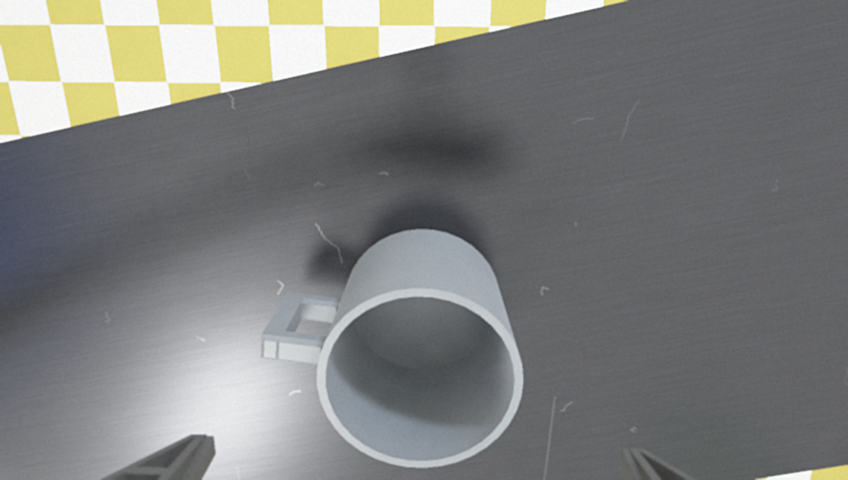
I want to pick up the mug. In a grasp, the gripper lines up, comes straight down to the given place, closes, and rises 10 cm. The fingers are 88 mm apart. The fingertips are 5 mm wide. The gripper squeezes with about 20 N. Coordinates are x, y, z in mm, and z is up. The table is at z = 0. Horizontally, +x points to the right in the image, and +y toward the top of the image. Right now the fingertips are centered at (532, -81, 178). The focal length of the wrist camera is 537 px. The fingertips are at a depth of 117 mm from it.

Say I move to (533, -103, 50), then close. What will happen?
It's held firmly, and lifts cleanly.
